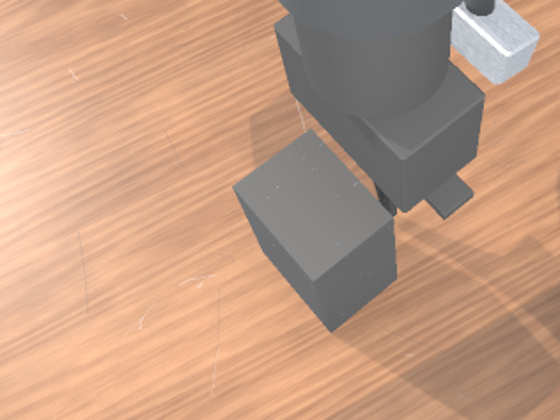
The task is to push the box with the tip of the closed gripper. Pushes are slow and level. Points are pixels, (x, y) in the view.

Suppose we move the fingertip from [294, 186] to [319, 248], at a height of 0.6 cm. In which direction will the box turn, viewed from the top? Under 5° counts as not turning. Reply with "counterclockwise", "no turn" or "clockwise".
no turn
